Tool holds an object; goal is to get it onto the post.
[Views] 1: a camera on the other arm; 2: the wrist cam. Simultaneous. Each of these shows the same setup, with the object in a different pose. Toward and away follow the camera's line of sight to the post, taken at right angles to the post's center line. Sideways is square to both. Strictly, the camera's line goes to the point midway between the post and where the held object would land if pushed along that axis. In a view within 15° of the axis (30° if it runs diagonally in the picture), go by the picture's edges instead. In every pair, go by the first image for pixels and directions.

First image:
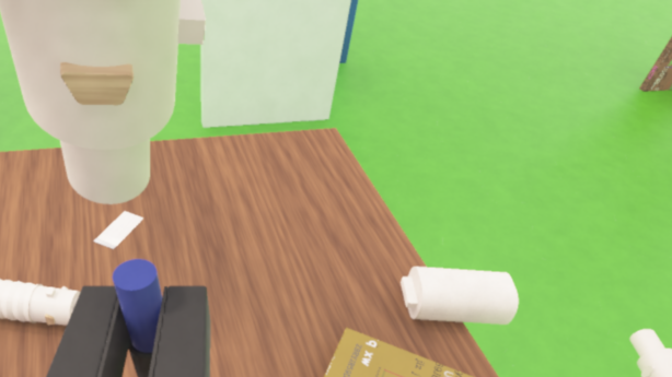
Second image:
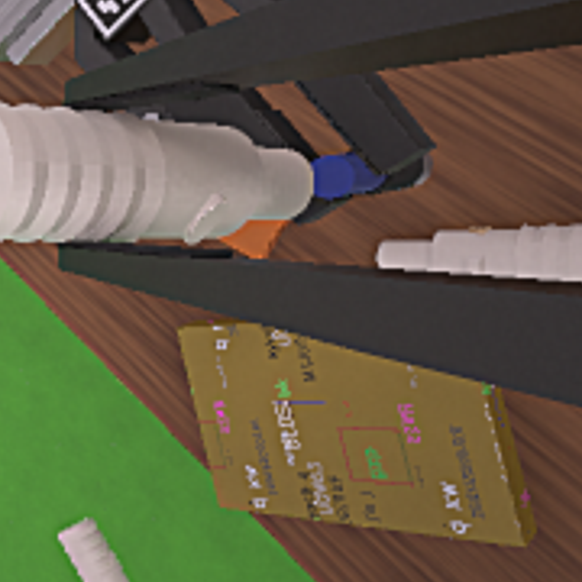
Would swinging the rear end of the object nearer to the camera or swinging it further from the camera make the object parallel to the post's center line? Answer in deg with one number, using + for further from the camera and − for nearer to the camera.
17.8
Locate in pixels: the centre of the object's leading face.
x=109, y=172

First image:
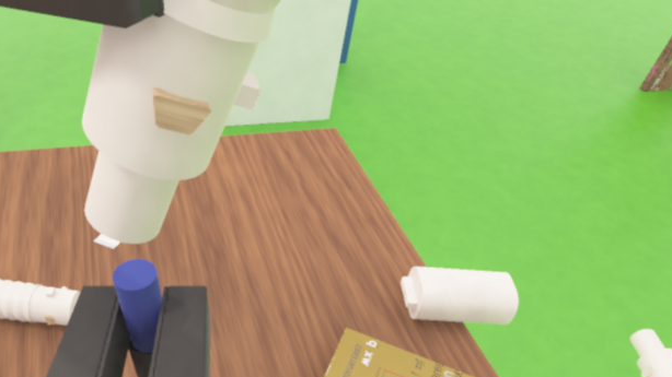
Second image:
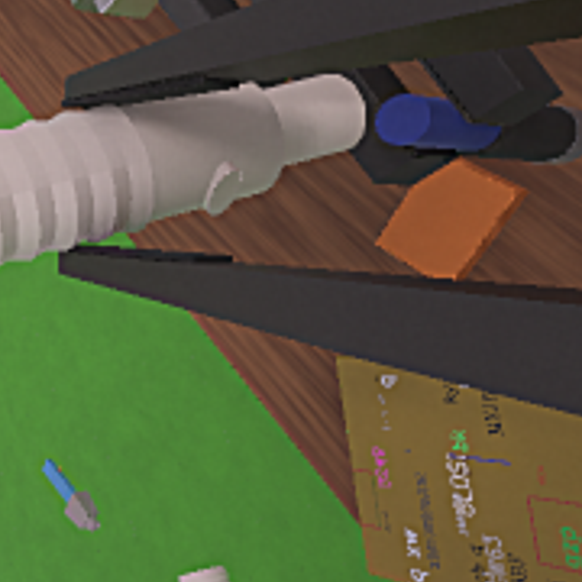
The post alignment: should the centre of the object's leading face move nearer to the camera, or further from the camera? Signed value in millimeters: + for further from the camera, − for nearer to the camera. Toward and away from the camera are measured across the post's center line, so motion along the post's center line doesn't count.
1.6
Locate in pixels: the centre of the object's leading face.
x=123, y=218

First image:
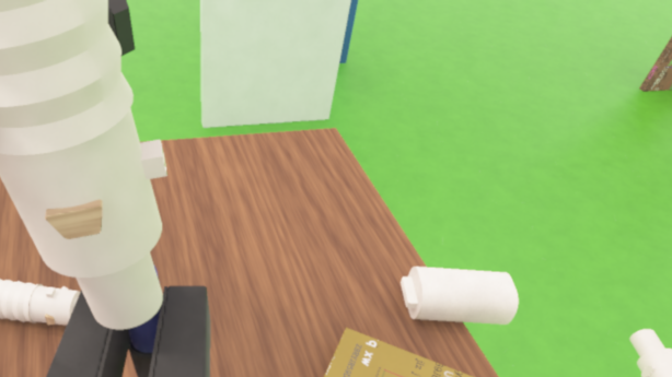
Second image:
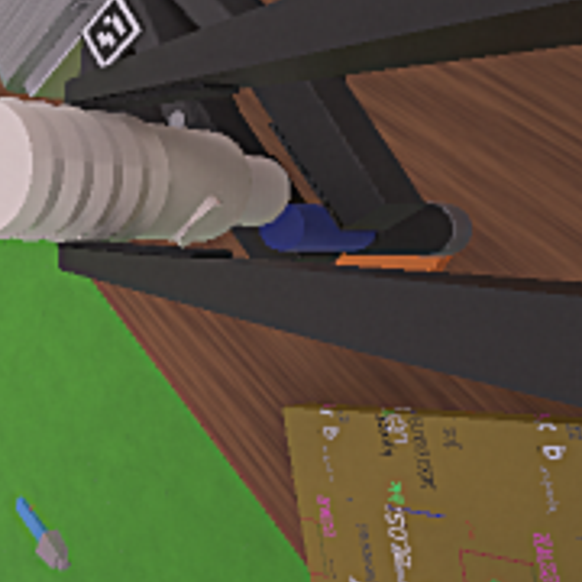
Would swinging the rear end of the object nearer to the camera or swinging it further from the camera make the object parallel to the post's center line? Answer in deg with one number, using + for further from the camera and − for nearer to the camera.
-2.5
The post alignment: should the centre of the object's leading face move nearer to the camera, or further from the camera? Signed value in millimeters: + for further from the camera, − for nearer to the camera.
8.6
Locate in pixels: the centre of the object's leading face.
x=128, y=303

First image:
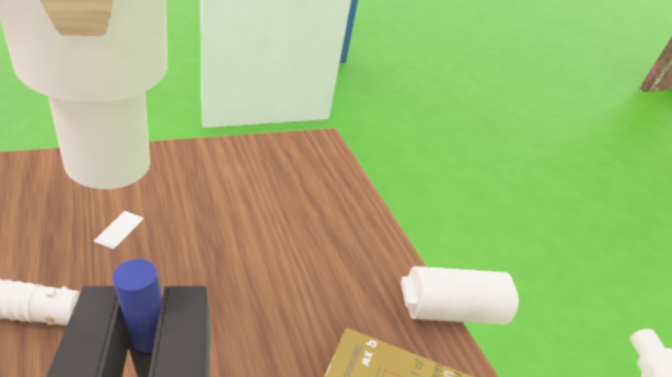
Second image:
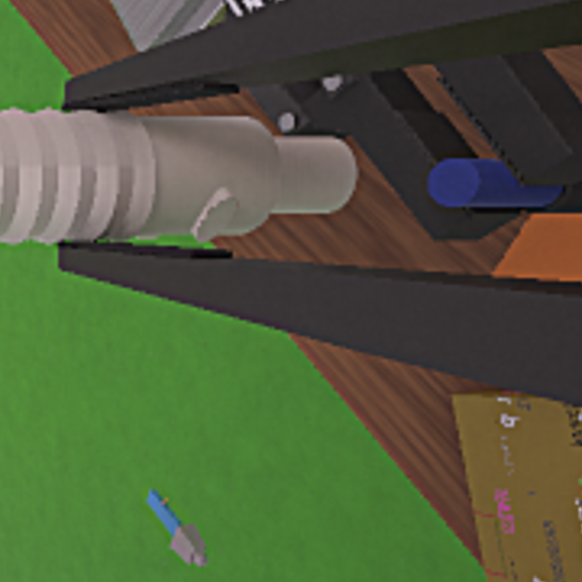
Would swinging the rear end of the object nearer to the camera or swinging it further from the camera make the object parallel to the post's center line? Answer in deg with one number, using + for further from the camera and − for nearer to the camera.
4.9
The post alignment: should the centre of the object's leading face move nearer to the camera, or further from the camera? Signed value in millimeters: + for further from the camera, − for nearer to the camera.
2.0
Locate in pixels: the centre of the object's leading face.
x=107, y=163

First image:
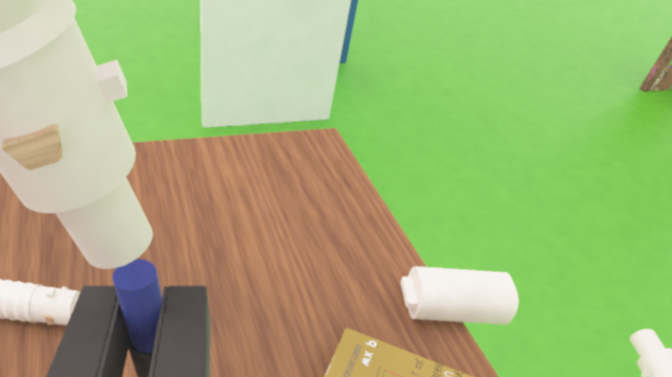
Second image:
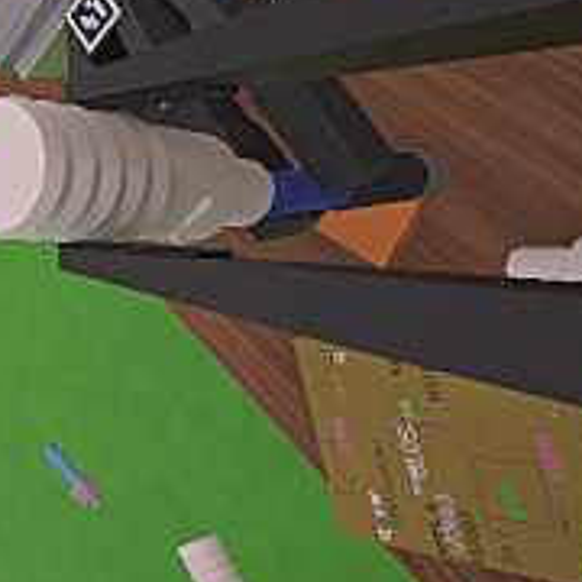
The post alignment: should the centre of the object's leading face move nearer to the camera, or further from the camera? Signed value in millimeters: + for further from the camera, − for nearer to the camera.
0.0
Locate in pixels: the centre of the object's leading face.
x=119, y=243
